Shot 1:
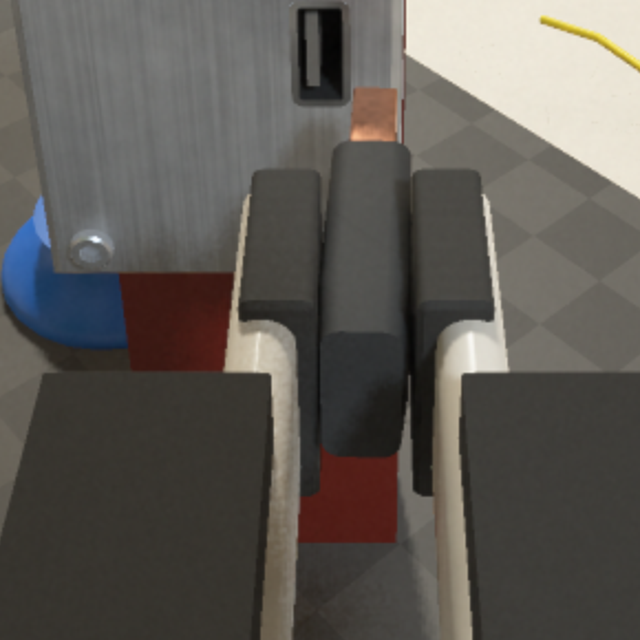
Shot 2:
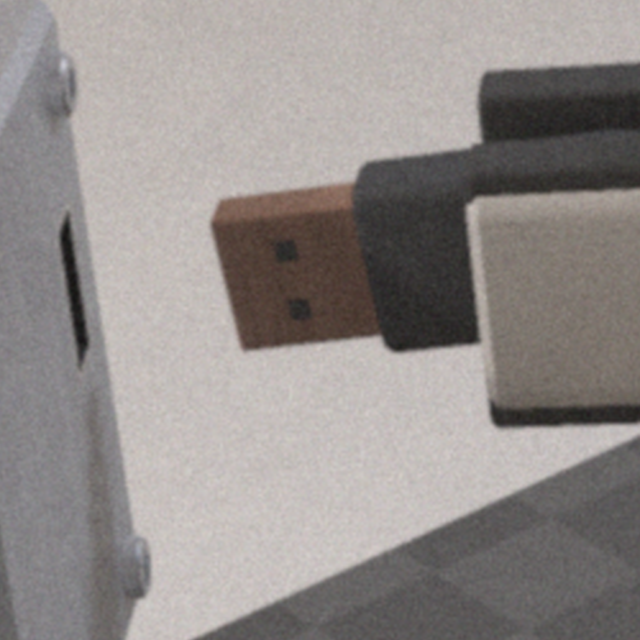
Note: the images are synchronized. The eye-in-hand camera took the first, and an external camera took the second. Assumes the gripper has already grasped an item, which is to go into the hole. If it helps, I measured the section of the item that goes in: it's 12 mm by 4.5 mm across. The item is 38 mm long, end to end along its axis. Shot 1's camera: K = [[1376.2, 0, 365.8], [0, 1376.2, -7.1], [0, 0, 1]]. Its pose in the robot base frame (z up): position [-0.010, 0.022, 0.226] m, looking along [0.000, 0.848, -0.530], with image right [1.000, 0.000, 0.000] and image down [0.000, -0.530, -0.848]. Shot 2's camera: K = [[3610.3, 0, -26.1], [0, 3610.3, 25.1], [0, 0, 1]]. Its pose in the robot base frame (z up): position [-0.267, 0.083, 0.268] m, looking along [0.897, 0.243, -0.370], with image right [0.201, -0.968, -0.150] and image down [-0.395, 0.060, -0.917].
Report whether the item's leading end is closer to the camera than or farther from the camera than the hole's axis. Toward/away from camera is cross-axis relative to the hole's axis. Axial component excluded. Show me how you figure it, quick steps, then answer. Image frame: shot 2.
Shot 2: tip at (229, 275), hole at (73, 290)
Shot 1: tip at (375, 136), hole at (320, 54)
Let g be the gap along the axis, d the offset away from shot 2's camera, and s the offset downward in shot 2
s ≈ -0.6 mm
In shot 2 it looks 12.7 mm out along the axis: 0.98 g + 0.22 d = 12.7
In shot 1 it looks 6.1 mm across the axis (right is positive): 0.92 d - 0.4 s = 6.1
Solving: g = 11.5 mm, d = 6.4 mm
Answer: farther
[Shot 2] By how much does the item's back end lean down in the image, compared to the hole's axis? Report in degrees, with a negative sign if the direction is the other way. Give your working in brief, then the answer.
Tip at (229, 275)
10 mm back along its center line: (349, 261)
If it were straight, that would be at (351, 270)
The difference has a component of 8.9 px up in the image
At about 12.47 px/mm, that's 8.9 / 12.47 = 0.7 mm
Its back end leans asin(0.7 / 10) = 4° that way, so its tip points down in the image
Answer: -4
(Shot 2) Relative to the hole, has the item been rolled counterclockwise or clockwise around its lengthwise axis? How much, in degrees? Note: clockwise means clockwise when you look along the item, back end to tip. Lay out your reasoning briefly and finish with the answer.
Across its tip, its midline runs from (212, 209) to (245, 340)
Matched to the hole, that would run from (212, 209) to (245, 340)
So it's rolled about 0°
Answer: 0°
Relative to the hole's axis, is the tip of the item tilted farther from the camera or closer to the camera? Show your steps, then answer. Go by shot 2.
Tip at (229, 275)
10 mm back along its center line: (349, 261)
If it were straight, that would be at (351, 270)
The difference has a component of 1.4 px closer to the camera
At about 1.82 px/mm, that's 1.4 / 1.82 = 0.8 mm
Its back end leans asin(0.8 / 10) = 5° that way, so its tip points farther from the camera
Answer: farther
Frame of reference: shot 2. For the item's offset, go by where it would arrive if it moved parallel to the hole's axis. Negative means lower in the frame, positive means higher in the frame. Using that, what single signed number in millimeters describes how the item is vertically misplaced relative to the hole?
+0.6 mm
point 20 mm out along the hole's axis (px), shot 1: (314, 171)
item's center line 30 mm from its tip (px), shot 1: (364, 327)
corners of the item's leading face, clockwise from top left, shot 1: (353, 85), (397, 86), (396, 184), (353, 184)
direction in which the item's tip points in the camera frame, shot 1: [0.03, -0.44, 0.89]
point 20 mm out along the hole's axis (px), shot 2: (320, 279)
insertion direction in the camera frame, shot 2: [-0.97, 0.06, 0.24]
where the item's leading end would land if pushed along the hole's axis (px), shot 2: (90, 281)
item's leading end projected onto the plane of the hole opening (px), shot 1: (374, 71)
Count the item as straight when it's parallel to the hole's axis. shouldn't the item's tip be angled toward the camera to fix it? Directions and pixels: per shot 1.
yes
